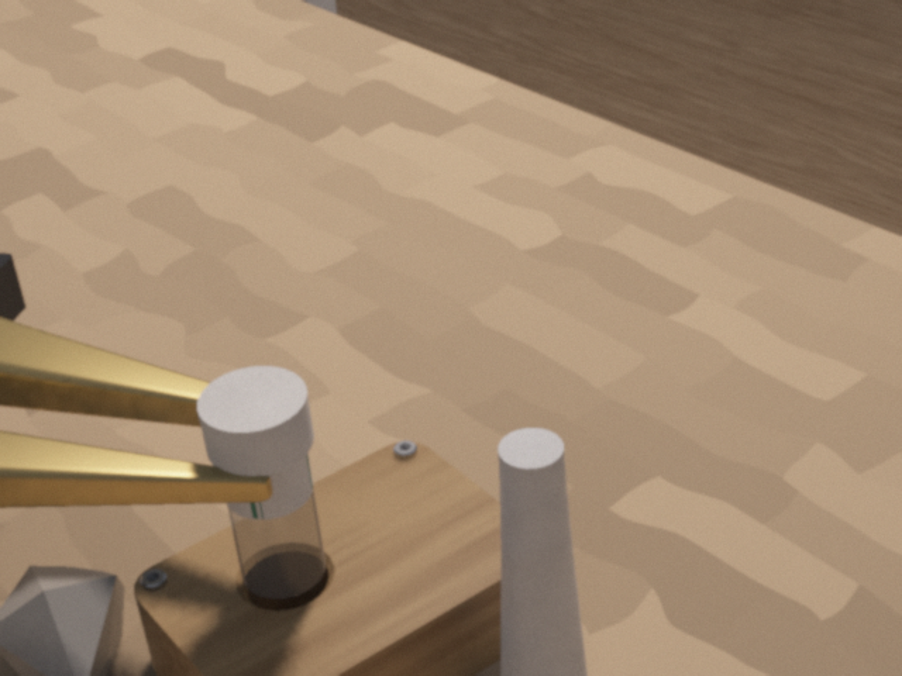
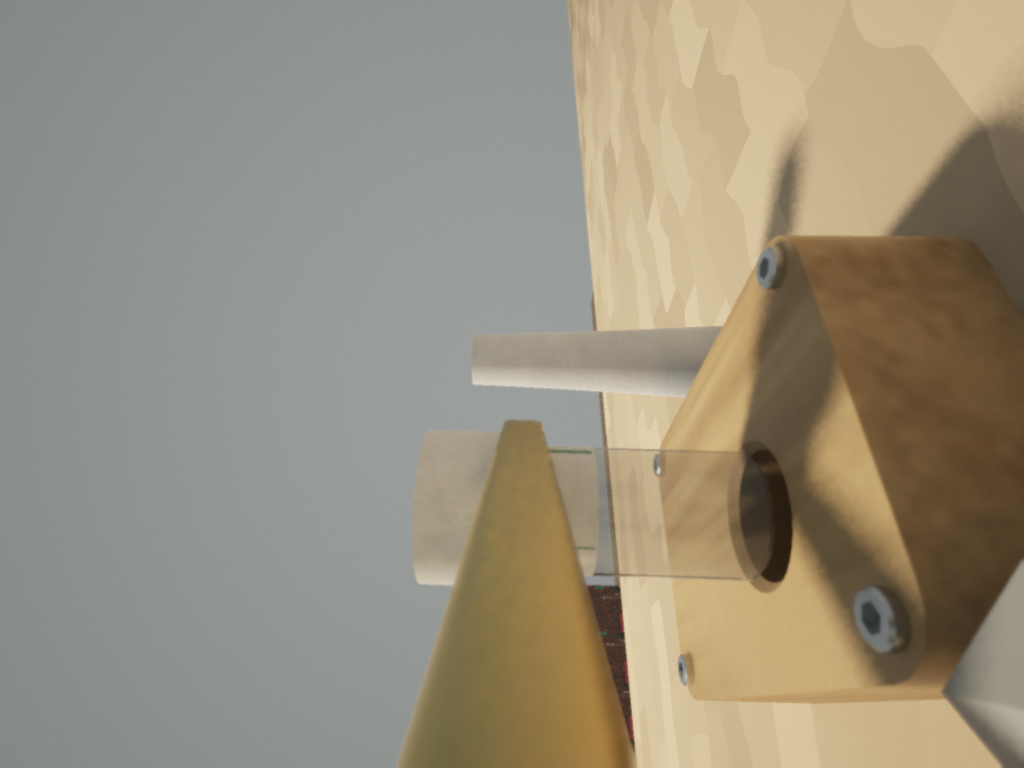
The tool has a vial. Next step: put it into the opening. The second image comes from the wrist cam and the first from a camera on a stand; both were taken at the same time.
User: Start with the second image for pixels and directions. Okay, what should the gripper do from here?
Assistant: It's lined up and straight, so push it straight in.
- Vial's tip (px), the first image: [284, 571]
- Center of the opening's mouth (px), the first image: [285, 575]
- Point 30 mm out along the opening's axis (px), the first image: [266, 472]
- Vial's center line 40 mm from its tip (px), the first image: [258, 432]
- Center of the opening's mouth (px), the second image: [755, 514]
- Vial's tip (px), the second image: [748, 514]
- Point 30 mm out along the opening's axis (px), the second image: [558, 510]
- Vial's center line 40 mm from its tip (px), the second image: [486, 506]
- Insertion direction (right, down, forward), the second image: [1.00, 0.02, -0.02]
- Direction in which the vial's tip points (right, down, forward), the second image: [1.00, 0.03, -0.02]
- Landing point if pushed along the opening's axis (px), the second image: [755, 514]
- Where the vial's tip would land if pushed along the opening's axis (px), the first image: [285, 575]

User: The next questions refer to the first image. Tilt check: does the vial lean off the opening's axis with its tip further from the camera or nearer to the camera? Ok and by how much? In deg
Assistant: Further, 1°
